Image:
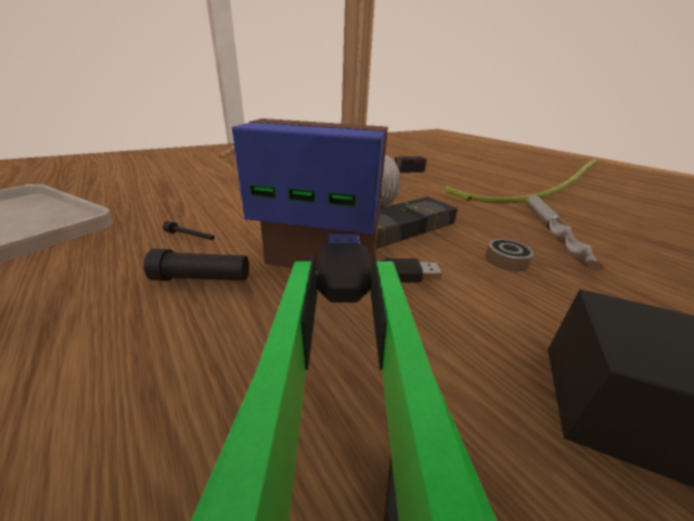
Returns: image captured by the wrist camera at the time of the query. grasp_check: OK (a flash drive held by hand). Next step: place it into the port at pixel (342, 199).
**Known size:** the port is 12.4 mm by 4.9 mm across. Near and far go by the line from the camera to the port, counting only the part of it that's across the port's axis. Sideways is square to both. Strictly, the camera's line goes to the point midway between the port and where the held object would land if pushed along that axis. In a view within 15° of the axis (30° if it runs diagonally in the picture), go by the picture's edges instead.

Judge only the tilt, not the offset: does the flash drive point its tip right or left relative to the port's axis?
Left
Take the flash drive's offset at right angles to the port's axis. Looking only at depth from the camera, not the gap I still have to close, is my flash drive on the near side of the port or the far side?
It's on the far side.
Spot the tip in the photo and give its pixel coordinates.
(343, 239)
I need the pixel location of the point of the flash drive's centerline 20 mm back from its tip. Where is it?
(343, 265)
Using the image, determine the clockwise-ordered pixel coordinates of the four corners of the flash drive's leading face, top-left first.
(329, 234), (358, 234), (358, 243), (329, 243)
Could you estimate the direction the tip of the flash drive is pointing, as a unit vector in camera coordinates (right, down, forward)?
[0.00, -0.51, 0.86]
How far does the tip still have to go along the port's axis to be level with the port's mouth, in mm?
24 mm
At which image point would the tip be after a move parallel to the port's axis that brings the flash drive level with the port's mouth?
(353, 216)
